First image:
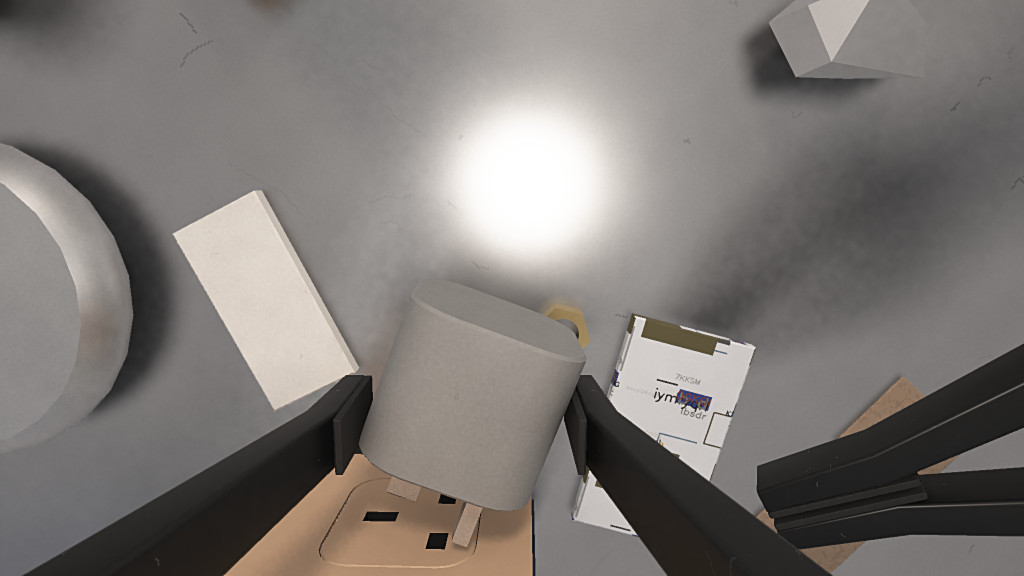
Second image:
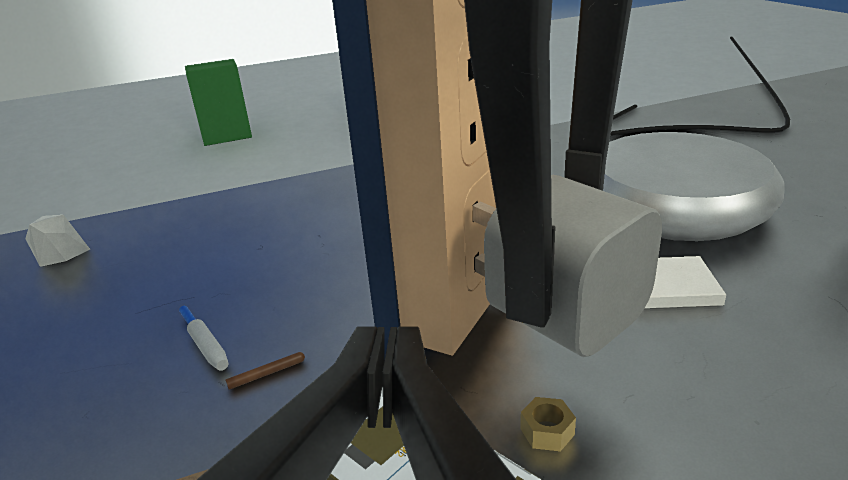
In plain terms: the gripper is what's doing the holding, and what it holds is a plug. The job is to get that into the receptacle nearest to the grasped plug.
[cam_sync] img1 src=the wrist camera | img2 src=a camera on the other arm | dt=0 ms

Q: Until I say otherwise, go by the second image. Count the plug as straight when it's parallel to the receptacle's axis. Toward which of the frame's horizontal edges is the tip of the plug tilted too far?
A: Toward the top edge
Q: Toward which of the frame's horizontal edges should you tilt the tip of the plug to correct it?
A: Toward the bottom edge
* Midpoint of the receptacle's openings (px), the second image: (485, 226)
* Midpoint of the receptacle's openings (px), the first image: (408, 517)
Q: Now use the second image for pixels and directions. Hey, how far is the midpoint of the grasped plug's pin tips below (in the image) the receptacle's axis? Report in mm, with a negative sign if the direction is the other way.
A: 0
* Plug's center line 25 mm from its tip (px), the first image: (460, 419)
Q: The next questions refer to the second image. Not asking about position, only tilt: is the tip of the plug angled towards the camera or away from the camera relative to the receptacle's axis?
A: Away
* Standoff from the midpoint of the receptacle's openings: 6 mm
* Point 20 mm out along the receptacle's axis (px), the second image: (535, 235)
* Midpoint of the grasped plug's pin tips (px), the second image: (494, 227)
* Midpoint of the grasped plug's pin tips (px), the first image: (428, 503)
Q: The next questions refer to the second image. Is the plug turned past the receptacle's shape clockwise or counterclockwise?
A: counterclockwise
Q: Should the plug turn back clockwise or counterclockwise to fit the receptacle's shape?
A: clockwise
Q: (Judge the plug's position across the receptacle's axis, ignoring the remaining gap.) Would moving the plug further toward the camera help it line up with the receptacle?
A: No
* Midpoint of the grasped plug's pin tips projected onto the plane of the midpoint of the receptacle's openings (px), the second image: (479, 224)
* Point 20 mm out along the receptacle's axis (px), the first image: (406, 447)
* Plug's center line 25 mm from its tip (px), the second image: (547, 251)
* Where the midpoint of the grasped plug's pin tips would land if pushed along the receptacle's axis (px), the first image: (429, 525)
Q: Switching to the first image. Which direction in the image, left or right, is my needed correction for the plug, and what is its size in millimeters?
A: Left, 5 mm
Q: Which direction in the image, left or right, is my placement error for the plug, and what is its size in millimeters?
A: Right, 5 mm
